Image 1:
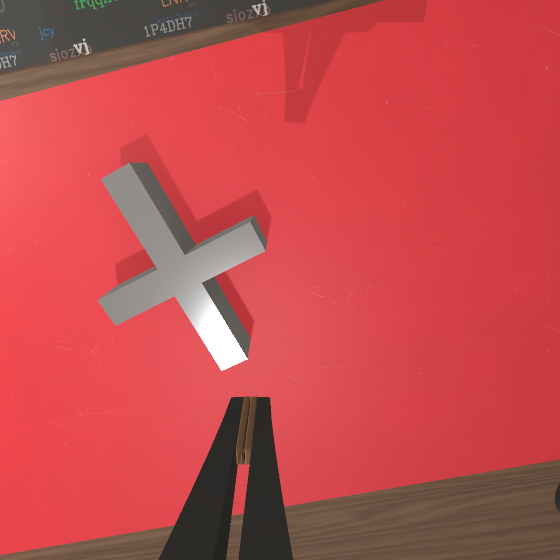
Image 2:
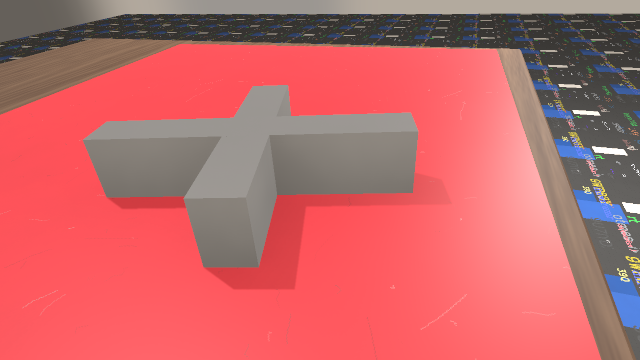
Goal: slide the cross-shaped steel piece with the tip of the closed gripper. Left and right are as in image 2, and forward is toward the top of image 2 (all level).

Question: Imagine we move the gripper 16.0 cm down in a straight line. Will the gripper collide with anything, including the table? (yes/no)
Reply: no
